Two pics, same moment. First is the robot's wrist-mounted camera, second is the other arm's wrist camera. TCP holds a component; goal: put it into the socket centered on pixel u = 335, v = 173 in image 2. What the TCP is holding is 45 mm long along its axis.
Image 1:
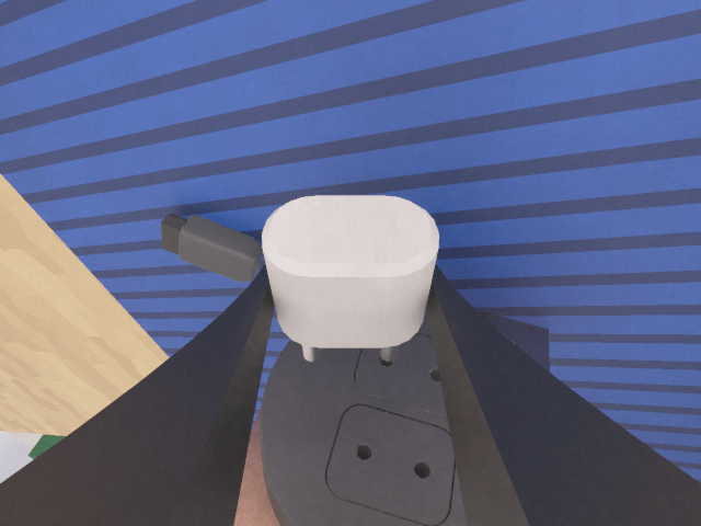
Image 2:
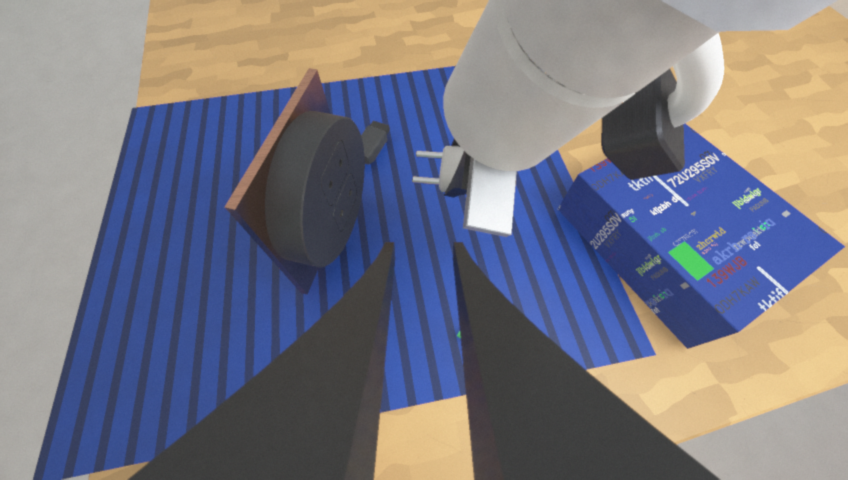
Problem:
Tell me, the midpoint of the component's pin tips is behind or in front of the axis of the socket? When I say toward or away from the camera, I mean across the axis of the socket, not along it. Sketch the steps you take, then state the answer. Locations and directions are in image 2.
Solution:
Image 2: leading end at (414, 166), socket at (335, 173)
Image 1: leading end at (350, 354), socket at (393, 460)
Let g be the gap along the axis, d the offset away from image 2's camera, and s the offset downward in image 2
s ≈ -14.6 mm
In image 2 it looks 50.5 mm out along the axis: 0.93 g + 0.38 d + 0.01 s = 50.5
In image 1 it looks -19.8 mm across the axis (right is positive): -0.75 d + 0.66 s = -19.8
Solving: g = 48.9 mm, d = 13.6 mm
Final answer: behind
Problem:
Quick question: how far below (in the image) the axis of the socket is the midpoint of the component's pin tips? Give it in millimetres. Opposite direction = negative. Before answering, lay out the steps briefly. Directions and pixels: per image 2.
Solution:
Leading end at (414, 166), socket at (335, 173)
Gap along the axis ≈ 49.2 mm
Pushed straight in, it lands at (346, 153)
Its miss has a component of 21.6 px toward the top of the picture
Scale that way ≈ 1.48 px/mm
Offset = 21.6 / 1.48 = 14.6 mm
Final answer: -14.6
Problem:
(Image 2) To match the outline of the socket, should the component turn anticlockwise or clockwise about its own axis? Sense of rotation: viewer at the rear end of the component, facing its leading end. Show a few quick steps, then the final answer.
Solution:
Across its leading end, its midline runs from (412, 182) to (416, 151)
Matched to the socket, that would run from (411, 180) to (417, 153)
So it's rolled about 15° anticlockwise
Final answer: clockwise
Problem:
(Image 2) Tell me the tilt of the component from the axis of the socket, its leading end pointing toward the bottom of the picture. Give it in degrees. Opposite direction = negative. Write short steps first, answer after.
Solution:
Leading end at (414, 166)
20 mm back along its center line: (443, 168)
If it were straight, that would be at (443, 172)
The difference has a component of 3.4 px toward the top of the picture
At about 1.51 px/mm, that's 3.4 / 1.51 = 2.3 mm
Its rear end leans asin(2.3 / 20) = 7° that way, so its leading end points toward the bottom of the picture
Final answer: 7
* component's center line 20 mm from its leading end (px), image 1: (350, 308)
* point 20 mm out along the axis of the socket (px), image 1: (404, 434)
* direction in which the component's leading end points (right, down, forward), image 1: [0.00, 0.64, 0.77]
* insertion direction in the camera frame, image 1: [-0.10, 0.67, 0.73]
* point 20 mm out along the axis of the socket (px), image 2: (364, 179)
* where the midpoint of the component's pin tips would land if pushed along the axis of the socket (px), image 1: (335, 435)
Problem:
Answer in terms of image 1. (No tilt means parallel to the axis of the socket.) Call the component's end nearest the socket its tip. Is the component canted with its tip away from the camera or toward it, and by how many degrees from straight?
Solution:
Tip away from the camera, 4°
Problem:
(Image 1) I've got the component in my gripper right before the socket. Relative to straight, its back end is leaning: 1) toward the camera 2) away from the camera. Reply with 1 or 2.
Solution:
1
